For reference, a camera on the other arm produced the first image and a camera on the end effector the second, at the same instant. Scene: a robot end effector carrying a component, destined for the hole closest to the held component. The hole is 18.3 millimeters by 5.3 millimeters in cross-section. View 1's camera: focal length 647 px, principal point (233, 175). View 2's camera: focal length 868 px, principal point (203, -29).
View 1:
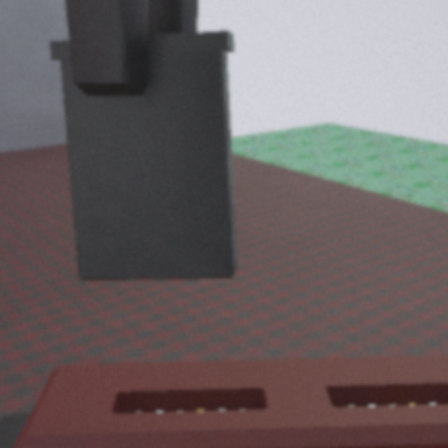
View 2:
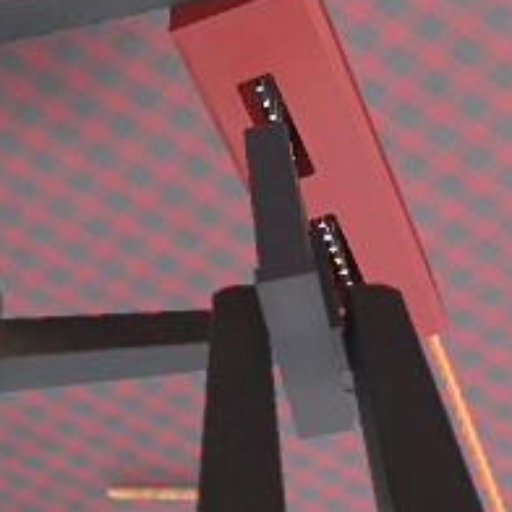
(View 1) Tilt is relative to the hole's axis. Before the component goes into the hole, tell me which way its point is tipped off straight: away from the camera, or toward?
Toward

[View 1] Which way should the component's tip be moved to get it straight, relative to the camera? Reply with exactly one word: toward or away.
away

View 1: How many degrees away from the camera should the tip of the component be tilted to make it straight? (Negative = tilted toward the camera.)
2°

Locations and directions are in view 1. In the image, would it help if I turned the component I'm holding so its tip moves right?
No

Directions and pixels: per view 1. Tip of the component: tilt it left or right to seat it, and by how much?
Left by 2°

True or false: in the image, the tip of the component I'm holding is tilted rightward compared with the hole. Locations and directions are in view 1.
True

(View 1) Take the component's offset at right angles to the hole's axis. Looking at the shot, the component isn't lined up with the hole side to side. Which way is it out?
Left

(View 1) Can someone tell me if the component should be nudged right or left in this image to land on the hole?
It should be nudged right.
